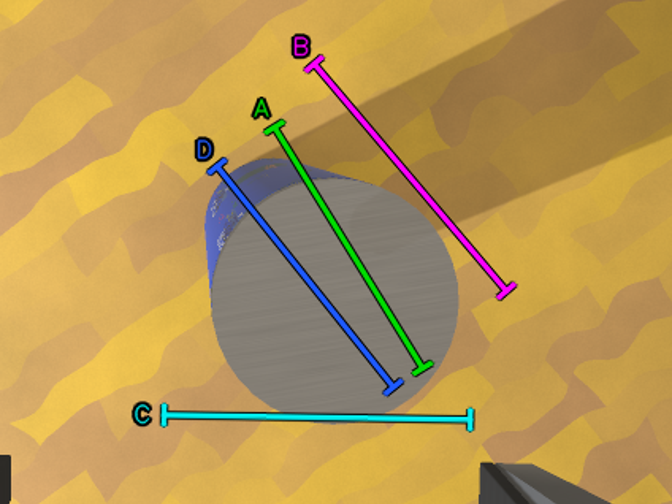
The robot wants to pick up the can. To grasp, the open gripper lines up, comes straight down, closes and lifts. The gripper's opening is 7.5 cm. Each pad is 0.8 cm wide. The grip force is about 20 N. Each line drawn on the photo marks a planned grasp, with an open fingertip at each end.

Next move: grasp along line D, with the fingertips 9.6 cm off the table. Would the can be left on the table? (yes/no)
no
